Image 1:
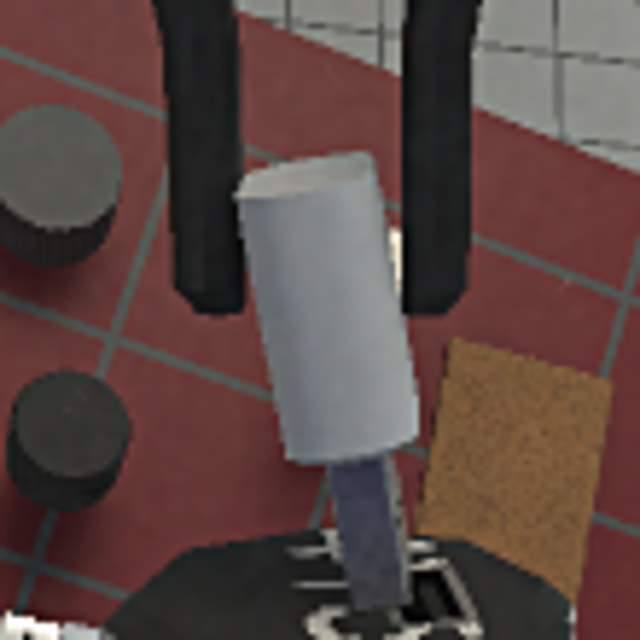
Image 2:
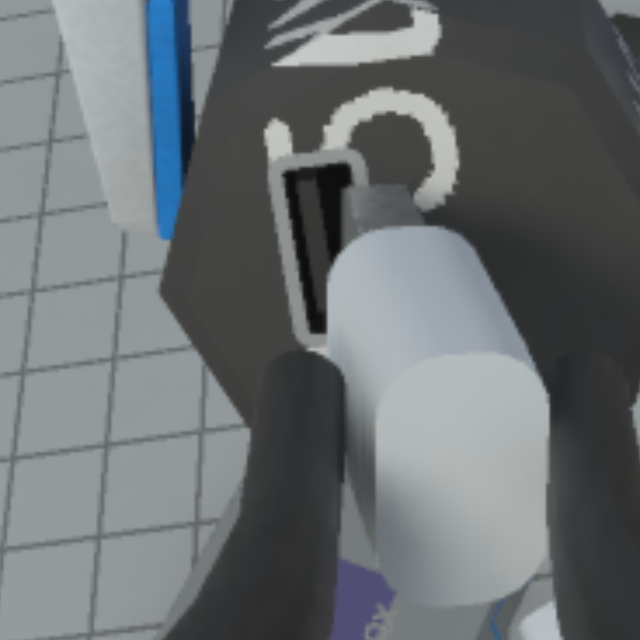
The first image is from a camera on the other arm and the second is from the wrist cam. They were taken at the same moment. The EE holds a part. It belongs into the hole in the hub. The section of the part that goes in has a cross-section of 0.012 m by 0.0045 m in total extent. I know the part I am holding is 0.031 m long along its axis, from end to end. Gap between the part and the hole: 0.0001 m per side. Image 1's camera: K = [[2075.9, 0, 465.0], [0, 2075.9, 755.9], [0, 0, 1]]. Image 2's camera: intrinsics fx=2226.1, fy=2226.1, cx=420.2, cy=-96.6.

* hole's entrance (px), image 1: x=423, y=595
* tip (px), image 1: x=383, y=583
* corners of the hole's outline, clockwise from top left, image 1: x=382, y=572, x=441, y=569, x=467, y=620, x=404, y=623
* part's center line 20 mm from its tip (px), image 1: x=335, y=330
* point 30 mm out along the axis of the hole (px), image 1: x=425, y=196
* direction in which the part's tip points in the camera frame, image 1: [0.16, 0.90, 0.41]
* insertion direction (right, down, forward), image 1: [-0.01, 0.92, 0.39]
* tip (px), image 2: x=375, y=267
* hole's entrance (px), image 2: x=329, y=248
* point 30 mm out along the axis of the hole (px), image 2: x=308, y=462
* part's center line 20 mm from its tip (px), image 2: x=426, y=392
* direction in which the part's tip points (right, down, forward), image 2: [-0.17, -0.22, 0.96]
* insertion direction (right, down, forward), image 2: [0.00, -0.24, 0.97]
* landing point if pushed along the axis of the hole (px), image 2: x=375, y=264
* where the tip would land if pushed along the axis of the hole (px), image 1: x=383, y=590
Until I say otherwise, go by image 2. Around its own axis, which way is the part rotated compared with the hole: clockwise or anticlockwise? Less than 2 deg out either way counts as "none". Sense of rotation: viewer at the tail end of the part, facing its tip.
clockwise
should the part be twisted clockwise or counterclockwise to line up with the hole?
counterclockwise
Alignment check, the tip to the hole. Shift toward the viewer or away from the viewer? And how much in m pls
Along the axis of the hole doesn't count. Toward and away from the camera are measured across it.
toward, 0.001 m
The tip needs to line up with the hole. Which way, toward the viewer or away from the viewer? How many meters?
toward, 0.001 m
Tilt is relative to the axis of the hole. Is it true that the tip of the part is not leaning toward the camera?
Yes
